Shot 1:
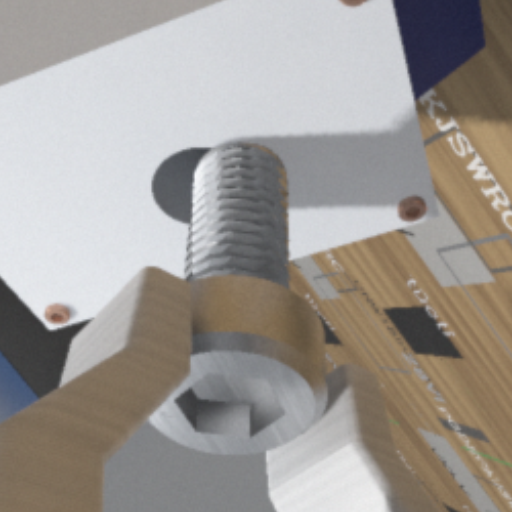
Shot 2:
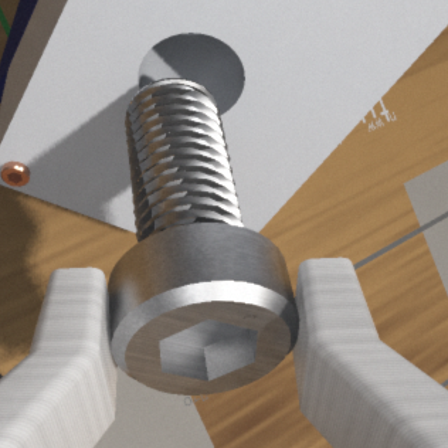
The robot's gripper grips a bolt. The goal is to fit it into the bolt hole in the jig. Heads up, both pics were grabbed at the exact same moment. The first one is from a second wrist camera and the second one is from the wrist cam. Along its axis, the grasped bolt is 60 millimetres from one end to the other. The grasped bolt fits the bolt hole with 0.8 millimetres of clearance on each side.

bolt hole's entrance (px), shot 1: (202, 188)
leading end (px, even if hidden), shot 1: (241, 178)
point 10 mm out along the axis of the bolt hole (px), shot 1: (203, 221)
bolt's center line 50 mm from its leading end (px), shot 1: (232, 360)
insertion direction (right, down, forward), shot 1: [-0.06, -0.80, 0.60]
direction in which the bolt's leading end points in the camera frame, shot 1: [0.02, -0.76, 0.65]
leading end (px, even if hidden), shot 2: (172, 114)
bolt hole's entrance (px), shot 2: (191, 80)
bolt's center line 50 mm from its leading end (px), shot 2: (201, 304)
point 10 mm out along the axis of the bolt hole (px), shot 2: (192, 112)
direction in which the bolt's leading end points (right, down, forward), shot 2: [-0.14, -0.79, 0.60]
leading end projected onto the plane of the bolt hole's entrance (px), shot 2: (172, 111)
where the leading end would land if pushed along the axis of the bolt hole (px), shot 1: (240, 175)
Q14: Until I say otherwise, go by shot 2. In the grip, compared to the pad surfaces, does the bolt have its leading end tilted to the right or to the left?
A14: left
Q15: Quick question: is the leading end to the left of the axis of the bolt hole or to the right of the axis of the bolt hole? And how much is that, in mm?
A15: left, 4.1 mm
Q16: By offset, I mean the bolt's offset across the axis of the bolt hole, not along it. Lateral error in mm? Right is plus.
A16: -4.1 mm
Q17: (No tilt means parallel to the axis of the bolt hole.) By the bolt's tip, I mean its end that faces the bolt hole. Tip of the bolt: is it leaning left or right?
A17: Left.
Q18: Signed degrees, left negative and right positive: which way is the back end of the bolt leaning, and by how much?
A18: +6°
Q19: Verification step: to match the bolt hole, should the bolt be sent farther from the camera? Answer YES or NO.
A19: NO
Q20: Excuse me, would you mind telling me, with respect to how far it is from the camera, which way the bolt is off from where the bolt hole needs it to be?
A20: Too far from the camera
